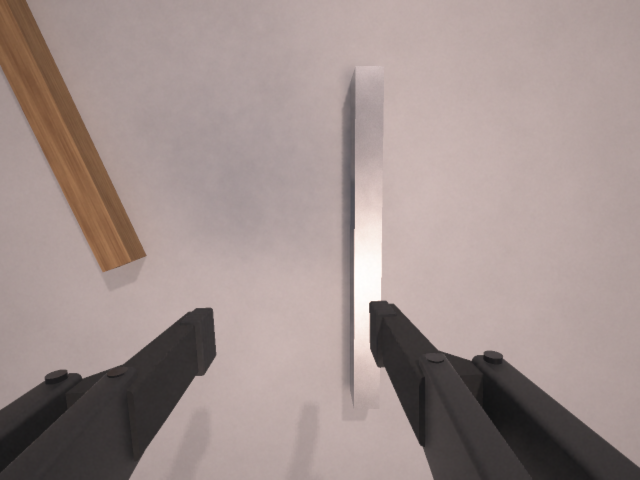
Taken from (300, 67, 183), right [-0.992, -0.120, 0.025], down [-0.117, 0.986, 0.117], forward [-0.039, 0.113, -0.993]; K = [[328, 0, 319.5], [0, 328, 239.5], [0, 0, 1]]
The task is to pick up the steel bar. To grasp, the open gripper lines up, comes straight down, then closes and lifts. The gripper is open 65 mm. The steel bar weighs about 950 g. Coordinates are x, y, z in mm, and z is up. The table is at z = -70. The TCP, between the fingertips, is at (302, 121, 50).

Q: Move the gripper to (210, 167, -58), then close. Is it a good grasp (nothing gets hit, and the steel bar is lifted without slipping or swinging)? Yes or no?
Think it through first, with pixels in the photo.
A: Open fingertips: (370, 346) and (454, 342)
Their height above the table: 12 mm
Way in: a finger hits the steel bar at (372, 368).
Answer: No
